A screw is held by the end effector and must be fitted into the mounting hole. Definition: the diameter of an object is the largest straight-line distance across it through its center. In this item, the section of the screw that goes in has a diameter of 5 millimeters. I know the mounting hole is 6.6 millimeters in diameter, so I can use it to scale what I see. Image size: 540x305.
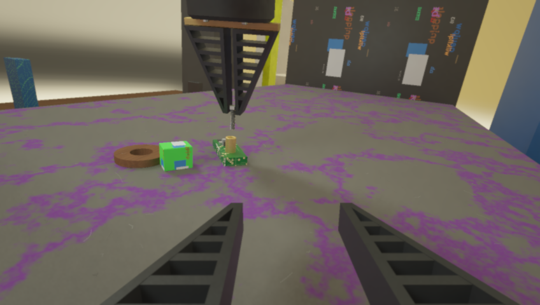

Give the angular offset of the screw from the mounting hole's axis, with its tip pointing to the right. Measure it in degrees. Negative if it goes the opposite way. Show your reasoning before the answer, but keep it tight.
Tip at [232, 129]
20 mm back along its center line: [233, 110]
If it were straight, that would be at [233, 110]
The difference has a component of 0.2 px to the left
At about 1.0 px/mm, that's 0.2 / 1.0 = 0.2 mm
Its top leans asin(0.2 / 20) = 1° that way, so its tip points to the right
Answer: 1
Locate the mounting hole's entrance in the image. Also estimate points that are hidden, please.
[231, 137]
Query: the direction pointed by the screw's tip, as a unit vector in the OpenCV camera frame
[-0.08, 0.94, 0.33]
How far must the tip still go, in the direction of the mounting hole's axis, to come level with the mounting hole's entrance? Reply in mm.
8.6 mm
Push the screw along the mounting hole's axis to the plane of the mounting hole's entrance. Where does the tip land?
[232, 137]
